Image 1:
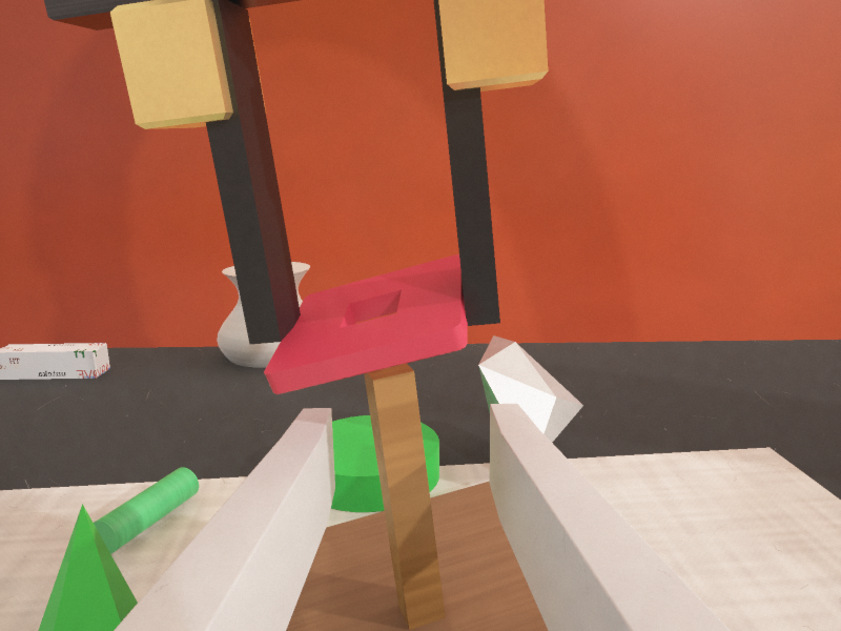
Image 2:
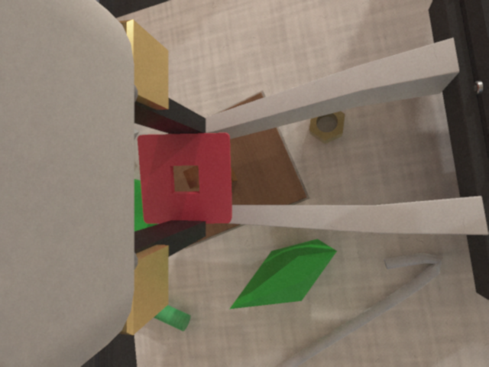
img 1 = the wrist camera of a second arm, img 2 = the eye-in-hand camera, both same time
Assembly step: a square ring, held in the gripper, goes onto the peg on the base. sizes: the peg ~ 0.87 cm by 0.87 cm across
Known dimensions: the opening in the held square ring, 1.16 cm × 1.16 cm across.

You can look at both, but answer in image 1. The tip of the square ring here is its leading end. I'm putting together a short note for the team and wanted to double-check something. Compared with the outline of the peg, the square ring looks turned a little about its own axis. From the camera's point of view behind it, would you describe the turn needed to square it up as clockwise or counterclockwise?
Counterclockwise
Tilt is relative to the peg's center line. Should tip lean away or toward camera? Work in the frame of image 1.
toward
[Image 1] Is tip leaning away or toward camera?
away
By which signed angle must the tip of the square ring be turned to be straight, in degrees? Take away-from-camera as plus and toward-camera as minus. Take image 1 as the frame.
-6.5°
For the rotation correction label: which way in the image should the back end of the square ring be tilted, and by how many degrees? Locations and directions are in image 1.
Right, 11.2°
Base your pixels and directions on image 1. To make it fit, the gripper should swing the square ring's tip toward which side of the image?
Left
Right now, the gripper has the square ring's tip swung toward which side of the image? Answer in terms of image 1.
Right
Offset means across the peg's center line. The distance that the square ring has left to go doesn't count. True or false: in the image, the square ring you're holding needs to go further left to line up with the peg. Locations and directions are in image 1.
False
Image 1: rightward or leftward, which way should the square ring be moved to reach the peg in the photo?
rightward
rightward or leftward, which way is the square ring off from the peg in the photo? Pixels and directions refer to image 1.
leftward
